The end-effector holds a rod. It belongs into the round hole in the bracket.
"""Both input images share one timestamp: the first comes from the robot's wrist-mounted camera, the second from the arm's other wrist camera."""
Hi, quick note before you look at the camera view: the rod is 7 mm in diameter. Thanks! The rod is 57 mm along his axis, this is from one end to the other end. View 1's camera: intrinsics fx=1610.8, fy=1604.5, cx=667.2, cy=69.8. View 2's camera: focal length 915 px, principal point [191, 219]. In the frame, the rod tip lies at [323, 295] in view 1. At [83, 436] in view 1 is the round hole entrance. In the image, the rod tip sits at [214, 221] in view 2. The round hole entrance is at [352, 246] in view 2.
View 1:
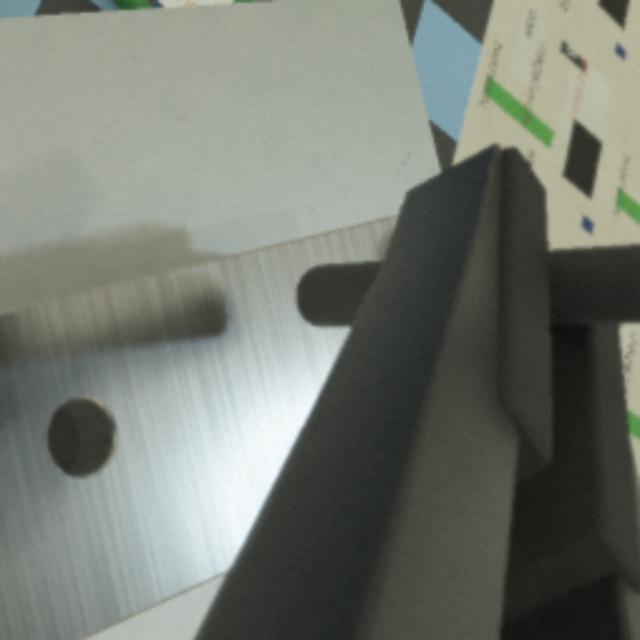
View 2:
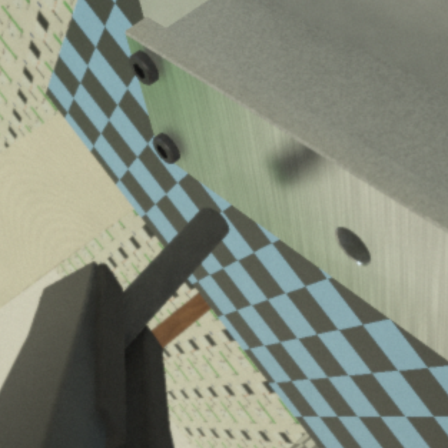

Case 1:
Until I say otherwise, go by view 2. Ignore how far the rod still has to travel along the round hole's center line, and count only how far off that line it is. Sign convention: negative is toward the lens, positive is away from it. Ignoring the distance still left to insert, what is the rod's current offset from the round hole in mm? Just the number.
21.5
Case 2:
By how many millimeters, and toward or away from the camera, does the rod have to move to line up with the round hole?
21.5 mm toward the camera.
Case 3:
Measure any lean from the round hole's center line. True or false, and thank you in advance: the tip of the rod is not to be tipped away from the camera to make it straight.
True
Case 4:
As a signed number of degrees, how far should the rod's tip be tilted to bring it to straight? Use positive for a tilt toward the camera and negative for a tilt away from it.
+12°
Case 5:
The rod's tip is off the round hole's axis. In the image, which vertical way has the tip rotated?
Up
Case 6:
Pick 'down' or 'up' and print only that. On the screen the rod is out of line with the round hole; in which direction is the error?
up
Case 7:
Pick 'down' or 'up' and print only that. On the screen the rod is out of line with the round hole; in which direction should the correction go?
down
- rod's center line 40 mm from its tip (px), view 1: [553, 286]
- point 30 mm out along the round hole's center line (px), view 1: [296, 398]
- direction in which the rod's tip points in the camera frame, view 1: [-0.69, 0.12, 0.72]
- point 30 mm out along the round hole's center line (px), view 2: [220, 358]
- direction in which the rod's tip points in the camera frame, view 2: [0.58, -0.62, 0.53]
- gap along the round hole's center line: 8.4 mm
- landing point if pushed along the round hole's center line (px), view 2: [246, 196]
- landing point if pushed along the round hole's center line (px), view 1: [270, 307]
